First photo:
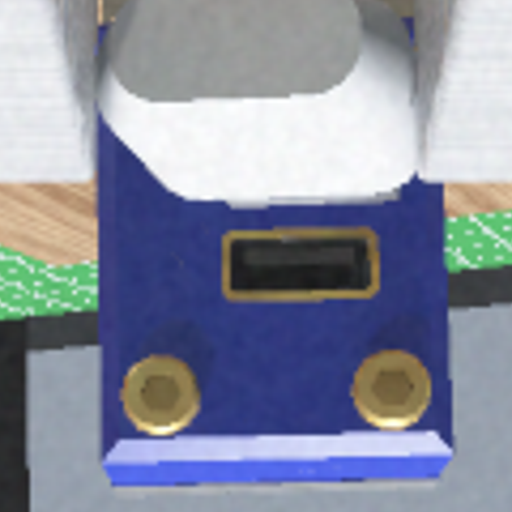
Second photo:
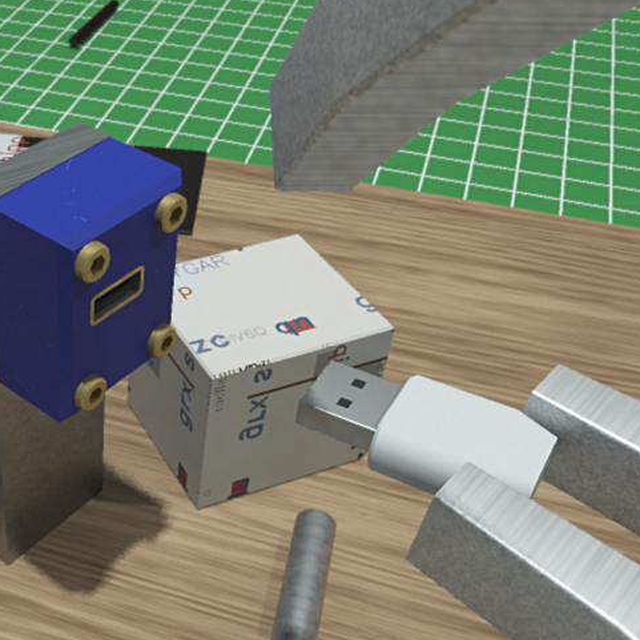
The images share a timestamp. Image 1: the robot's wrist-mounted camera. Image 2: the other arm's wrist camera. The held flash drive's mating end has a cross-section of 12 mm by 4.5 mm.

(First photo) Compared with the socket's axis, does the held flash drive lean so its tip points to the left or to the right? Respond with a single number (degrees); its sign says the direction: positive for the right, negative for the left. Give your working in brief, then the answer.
Tip at [313, 173]
30 mm back along its center line: [242, 55]
If it were straight, that would be at [329, 32]
The difference has a component of 86.6 px to the left
At about 17.93 px/mm, that's 86.6 / 17.93 = 4.8 mm
Its back end leans asin(4.8 / 30) = 9° that way, so its tip points to the right
=> 9
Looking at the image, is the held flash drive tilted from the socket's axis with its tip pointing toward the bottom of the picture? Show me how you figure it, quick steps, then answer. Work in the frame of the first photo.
Tip at [313, 173]
30 mm back along its center line: [242, 55]
If it were straight, that would be at [329, 32]
The difference has a component of 20.7 px toward the bottom of the picture
At about 17.35 px/mm, that's 20.7 / 17.35 = 1.2 mm
Its back end leans asin(1.2 / 30) = 2° that way, so its tip points toward the top of the picture
=> no
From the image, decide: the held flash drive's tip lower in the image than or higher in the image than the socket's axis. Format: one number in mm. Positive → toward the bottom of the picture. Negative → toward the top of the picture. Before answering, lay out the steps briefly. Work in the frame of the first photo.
Tip at [313, 173], socket at [300, 264]
Gap along the axis ≈ 39.5 mm
Pushed straight in, it lands at [300, 290]
Its miss has a component of 25.8 px toward the bottom of the picture
Scale that way ≈ 11.11 px/mm
Offset = 25.8 / 11.11 = 2.3 mm
=> 2.3
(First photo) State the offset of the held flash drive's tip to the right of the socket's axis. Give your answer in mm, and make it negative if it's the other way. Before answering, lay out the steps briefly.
Tip at [313, 173], socket at [300, 264]
Gap along the axis ≈ 39.5 mm
Pushed straight in, it lands at [300, 290]
Its miss has a component of 0.7 px to the right
Scale that way ≈ 11.32 px/mm
Offset = 0.7 / 11.32 = 0.1 mm
=> 0.1
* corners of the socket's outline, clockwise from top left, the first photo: [229, 239], [369, 235], [371, 289], [230, 293]
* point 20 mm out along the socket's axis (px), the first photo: [305, 209]
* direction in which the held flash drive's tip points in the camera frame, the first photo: [0.16, 0.08, 0.98]
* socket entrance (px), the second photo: [117, 295]
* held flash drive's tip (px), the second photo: [313, 391]
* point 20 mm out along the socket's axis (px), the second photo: [209, 346]
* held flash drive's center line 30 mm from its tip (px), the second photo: [518, 468]
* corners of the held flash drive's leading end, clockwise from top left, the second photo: [331, 359], [327, 381], [294, 424], [298, 401]
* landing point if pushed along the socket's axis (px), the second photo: [117, 284]
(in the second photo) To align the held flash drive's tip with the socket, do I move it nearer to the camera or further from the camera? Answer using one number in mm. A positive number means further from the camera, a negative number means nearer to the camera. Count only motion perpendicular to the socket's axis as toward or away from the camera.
1.6
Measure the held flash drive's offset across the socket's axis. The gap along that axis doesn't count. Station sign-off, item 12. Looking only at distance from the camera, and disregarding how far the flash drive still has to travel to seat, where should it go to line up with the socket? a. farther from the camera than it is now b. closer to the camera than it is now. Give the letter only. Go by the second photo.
a
